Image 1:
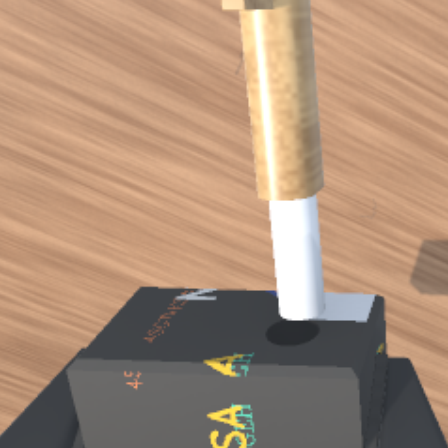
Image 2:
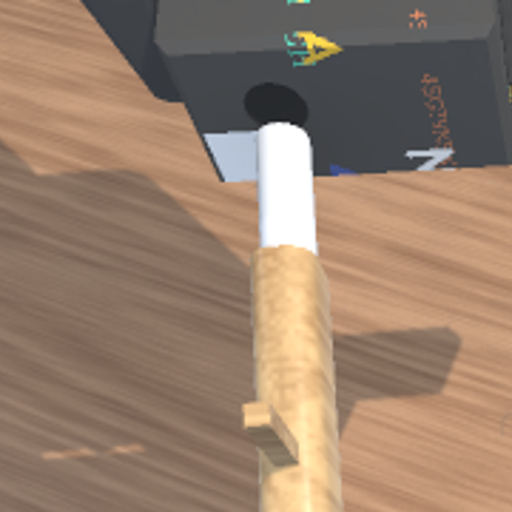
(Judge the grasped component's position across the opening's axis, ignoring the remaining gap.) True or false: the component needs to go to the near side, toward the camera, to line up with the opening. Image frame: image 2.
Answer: True

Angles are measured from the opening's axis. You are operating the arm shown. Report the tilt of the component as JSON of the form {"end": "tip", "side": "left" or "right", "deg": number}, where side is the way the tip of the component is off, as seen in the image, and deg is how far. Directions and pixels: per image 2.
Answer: {"end": "tip", "side": "left", "deg": 5.2}

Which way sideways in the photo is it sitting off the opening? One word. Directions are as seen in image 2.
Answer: right

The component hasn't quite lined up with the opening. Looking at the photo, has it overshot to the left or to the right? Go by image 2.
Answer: It has overshot to the right.

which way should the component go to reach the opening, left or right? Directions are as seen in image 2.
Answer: left

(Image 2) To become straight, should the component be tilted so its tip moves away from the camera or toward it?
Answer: It should be tilted so its tip moves away from the camera.

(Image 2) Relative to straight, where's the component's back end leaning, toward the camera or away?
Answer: It's leaning away from the camera.

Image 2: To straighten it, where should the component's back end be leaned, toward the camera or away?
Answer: It should be leaned toward the camera.
